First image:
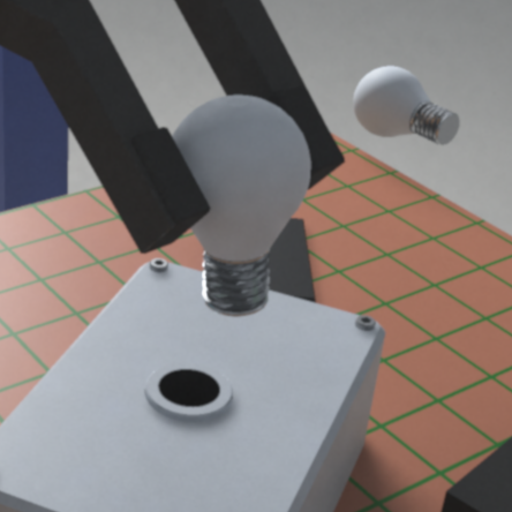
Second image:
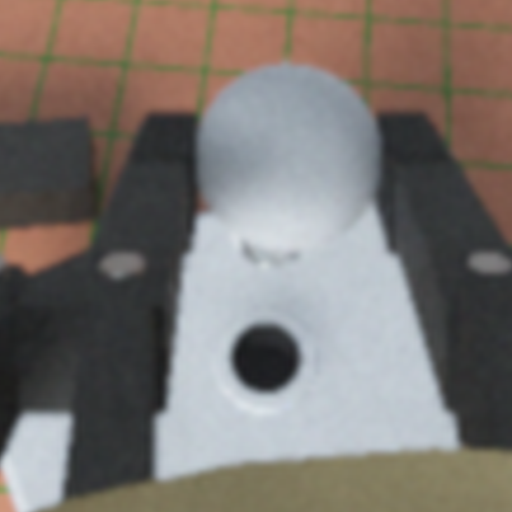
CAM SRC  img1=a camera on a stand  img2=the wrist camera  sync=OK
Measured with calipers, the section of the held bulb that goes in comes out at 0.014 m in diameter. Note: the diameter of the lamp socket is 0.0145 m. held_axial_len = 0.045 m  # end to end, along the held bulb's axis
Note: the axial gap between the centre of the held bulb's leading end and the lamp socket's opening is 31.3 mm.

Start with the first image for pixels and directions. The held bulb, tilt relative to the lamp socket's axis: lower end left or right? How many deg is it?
Right, 5°

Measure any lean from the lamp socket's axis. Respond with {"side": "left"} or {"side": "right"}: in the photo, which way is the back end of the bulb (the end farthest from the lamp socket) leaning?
{"side": "left"}

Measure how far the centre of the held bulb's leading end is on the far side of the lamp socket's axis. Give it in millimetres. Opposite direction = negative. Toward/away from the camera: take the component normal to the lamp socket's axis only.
-8.9

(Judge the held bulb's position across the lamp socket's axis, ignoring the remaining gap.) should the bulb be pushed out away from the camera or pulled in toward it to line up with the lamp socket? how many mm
pushed out away from the camera, 8.9 mm

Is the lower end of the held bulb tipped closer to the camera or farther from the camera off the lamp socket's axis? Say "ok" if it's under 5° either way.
ok

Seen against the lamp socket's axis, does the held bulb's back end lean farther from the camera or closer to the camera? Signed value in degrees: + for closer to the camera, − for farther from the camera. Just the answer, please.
+1

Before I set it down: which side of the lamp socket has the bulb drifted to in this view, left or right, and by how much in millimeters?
Right, 8.3 millimeters

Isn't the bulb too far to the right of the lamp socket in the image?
Yes
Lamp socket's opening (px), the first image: (189, 387)
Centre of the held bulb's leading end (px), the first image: (235, 299)
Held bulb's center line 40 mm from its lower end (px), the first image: (237, 127)
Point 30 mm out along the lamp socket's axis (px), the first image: (198, 278)
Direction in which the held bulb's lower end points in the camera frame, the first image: [0.04, 0.85, 0.53]
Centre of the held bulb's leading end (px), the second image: (270, 232)
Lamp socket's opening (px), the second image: (265, 357)
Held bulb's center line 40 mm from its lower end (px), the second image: (294, 131)
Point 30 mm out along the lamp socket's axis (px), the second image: (268, 301)
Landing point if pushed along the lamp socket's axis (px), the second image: (267, 297)
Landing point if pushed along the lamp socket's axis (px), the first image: (223, 415)
